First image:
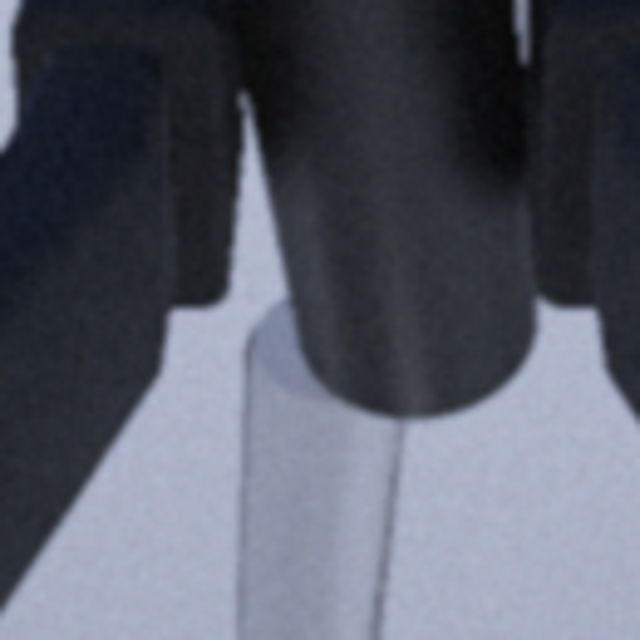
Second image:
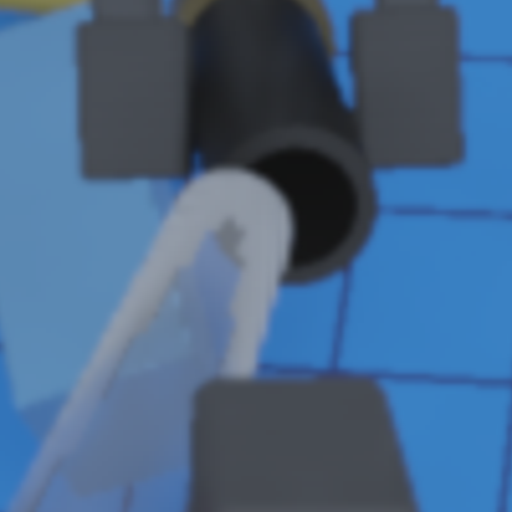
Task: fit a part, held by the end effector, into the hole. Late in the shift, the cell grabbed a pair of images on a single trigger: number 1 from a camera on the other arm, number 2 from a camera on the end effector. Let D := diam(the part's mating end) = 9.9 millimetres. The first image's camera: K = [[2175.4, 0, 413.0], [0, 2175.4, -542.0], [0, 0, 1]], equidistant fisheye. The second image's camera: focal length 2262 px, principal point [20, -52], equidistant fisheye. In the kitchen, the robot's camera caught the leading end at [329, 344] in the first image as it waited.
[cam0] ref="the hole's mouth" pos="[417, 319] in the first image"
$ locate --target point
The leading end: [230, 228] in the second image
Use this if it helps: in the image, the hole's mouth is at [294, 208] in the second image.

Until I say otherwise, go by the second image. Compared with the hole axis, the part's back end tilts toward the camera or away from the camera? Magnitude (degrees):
toward, 9°
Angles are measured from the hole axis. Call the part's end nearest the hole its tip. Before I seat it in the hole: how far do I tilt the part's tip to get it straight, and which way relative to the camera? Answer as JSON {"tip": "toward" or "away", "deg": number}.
{"tip": "toward", "deg": 9}
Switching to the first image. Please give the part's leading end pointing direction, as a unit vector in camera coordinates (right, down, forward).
[0.07, -0.90, -0.43]
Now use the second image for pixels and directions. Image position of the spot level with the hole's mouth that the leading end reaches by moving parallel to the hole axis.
[228, 216]
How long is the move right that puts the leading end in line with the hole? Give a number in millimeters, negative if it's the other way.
5
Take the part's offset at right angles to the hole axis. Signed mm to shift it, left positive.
-5 mm
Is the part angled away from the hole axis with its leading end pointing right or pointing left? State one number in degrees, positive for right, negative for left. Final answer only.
7
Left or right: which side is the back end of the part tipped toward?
Left
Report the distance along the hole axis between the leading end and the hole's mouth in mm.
3 mm
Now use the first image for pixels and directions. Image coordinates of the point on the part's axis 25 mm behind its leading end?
[311, 583]
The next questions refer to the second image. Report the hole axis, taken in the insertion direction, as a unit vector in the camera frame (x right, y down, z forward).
[0.03, -0.24, 0.97]
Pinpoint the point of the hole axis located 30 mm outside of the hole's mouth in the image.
[332, 361]
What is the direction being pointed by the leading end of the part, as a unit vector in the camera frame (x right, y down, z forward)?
[0.19, -0.12, 0.98]
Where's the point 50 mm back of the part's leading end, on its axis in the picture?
[147, 430]
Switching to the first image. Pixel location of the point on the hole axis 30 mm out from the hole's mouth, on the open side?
[452, 557]
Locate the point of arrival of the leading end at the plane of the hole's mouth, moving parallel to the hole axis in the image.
[324, 318]
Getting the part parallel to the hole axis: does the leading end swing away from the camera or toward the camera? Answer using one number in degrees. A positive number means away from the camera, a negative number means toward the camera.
-7
